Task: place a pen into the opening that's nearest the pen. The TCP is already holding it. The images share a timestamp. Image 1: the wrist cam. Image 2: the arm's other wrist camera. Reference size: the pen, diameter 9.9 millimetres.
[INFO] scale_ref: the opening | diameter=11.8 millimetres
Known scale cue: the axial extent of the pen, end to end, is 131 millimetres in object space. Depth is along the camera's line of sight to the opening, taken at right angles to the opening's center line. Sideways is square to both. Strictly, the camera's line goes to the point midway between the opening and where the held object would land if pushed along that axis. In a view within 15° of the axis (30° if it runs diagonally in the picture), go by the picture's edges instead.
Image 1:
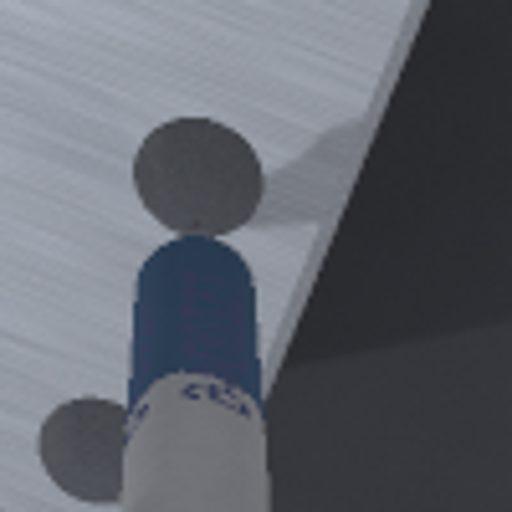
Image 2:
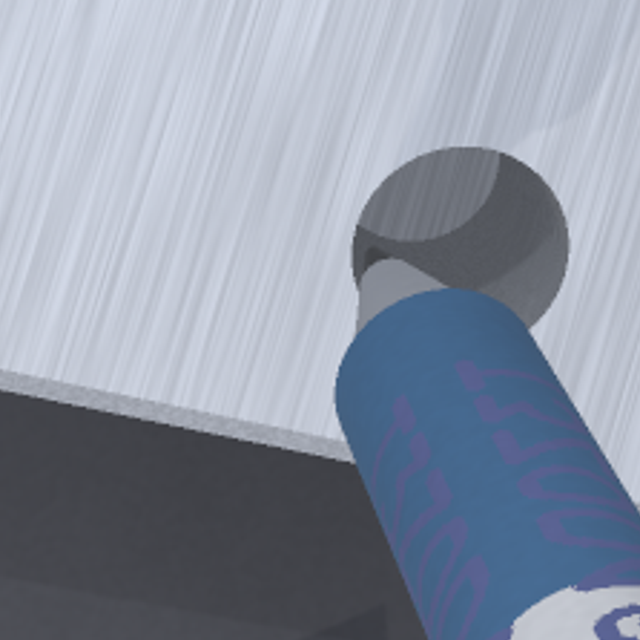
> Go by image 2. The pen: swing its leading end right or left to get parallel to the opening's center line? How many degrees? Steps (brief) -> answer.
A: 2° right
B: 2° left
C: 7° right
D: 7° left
Leading end at (373, 255)
30 mm back along its center line: (490, 485)
If it were straight, that would be at (405, 357)
The difference has a component of 85.8 px right
At about 23.02 px/mm, that's 85.8 / 23.02 = 3.7 mm
Its tail end leans asin(3.7 / 30) = 7° that way, so its leading end points left
Answer: C
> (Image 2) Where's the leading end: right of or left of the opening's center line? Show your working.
Leading end at (373, 255), opening at (461, 251)
Gap along the axis ≈ 0.3 mm
Pushed straight in, it lands at (373, 254)
Its miss has a component of 88.6 px left
Scale that way ≈ 18.73 px/mm
Offset = 88.6 / 18.73 = 4.7 mm
Answer: Left
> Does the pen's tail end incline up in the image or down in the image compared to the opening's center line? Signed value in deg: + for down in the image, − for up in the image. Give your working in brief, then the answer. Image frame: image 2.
Leading end at (373, 255)
30 mm back along its center line: (490, 485)
If it were straight, that would be at (405, 357)
The difference has a component of 138.4 px down in the image
At about 22.06 px/mm, that's 138.4 / 22.06 = 6.3 mm
Its tail end leans asin(6.3 / 30) = 12° that way, so its leading end points up in the image
Answer: 12
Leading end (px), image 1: (195, 227)
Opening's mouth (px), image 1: (198, 178)
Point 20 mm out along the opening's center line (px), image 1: (145, 271)
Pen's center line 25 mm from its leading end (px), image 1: (195, 320)
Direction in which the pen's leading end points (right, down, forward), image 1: [0.00, -0.54, 0.84]
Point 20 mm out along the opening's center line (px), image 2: (493, 312)
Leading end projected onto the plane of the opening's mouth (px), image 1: (195, 226)
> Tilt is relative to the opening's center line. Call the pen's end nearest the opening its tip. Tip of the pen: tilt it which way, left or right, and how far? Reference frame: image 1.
8° to the right
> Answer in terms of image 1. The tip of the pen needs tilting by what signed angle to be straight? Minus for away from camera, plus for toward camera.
+12°
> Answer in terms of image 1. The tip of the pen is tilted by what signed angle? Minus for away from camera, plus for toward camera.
-12°
